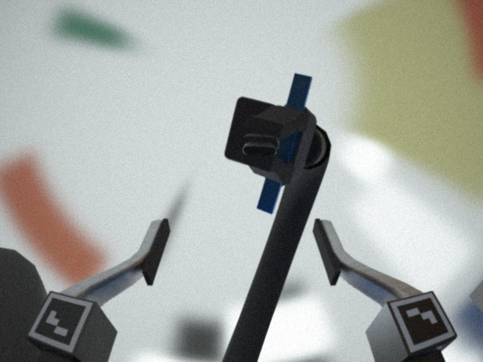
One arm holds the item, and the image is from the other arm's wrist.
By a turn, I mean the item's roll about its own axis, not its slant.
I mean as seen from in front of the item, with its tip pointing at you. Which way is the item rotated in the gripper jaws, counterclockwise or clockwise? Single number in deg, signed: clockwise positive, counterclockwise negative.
-13
